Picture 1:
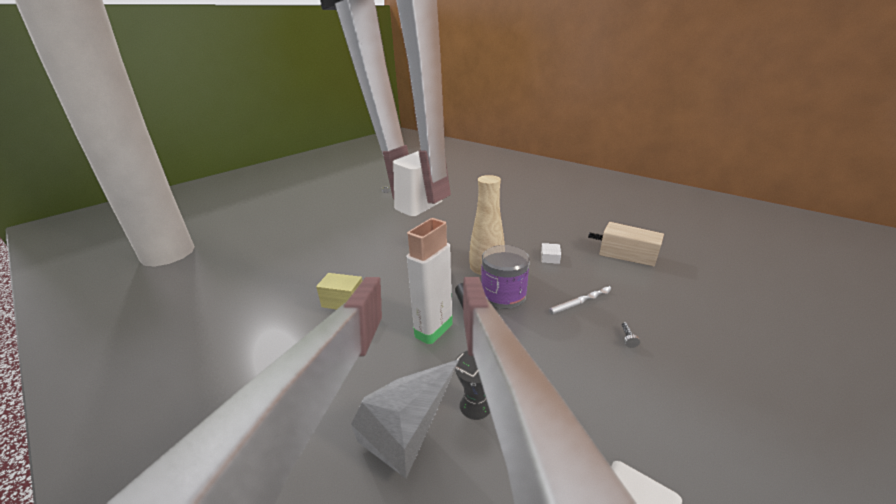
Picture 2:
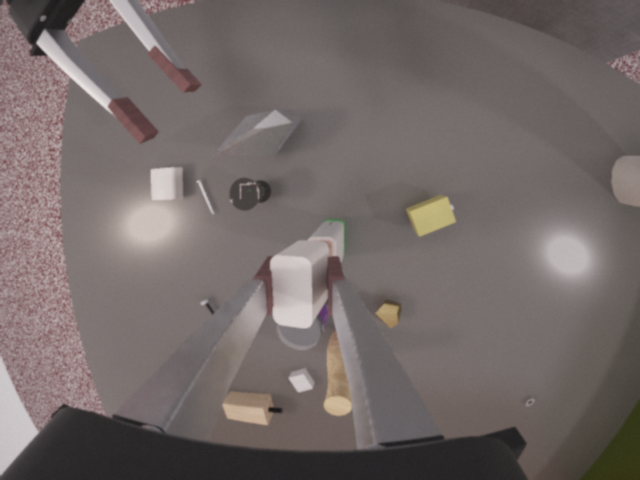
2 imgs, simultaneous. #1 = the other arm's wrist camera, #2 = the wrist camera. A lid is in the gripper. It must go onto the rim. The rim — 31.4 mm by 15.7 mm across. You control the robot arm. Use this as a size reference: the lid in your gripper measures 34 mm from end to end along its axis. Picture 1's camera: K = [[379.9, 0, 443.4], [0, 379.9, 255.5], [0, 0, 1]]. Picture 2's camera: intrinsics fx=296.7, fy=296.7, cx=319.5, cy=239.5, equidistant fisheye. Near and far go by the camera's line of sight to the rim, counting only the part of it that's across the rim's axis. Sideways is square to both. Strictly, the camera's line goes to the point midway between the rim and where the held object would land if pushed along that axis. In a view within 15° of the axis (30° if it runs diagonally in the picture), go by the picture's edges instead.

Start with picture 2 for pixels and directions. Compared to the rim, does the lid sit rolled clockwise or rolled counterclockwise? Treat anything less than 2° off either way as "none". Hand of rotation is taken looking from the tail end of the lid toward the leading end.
none

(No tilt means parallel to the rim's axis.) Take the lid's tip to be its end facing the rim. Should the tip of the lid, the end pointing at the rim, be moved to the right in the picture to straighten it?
No

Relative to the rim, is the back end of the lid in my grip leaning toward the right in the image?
No

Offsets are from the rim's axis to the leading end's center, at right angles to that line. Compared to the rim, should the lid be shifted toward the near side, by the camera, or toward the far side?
Toward the far side, 6.3 mm.

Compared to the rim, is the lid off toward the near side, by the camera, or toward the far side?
Toward the near side, 6.3 mm.
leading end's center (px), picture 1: (419, 204)
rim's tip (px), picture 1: (427, 227)
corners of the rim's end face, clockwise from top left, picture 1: (406, 233), (431, 217), (447, 222), (422, 238)
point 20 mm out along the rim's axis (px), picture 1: (425, 203)
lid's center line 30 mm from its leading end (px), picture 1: (419, 164)
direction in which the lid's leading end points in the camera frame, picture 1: [-0.05, 0.82, 0.58]
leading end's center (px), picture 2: (311, 271)
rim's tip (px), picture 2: (317, 270)
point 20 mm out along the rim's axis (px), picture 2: (312, 281)
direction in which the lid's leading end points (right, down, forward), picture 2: [0.26, -0.20, 0.95]
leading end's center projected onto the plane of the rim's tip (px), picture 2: (317, 260)
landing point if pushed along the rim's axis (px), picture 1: (421, 230)

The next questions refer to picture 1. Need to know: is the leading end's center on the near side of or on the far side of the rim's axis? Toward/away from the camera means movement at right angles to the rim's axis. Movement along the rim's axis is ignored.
near side
